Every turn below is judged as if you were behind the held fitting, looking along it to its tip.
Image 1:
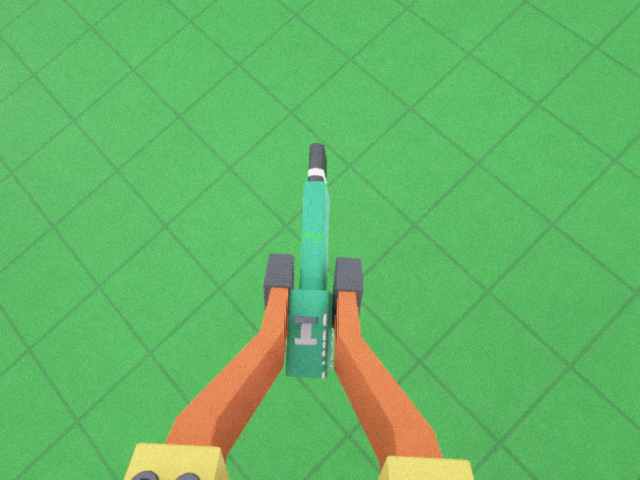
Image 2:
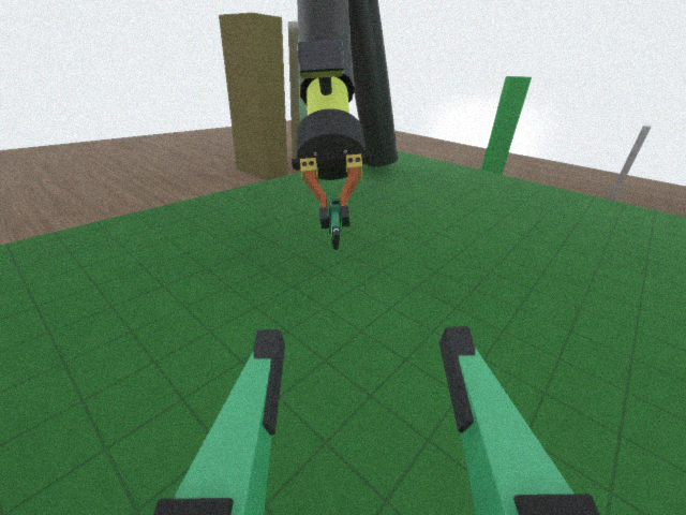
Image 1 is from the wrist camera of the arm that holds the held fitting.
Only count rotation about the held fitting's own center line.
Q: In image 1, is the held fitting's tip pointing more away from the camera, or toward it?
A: Away
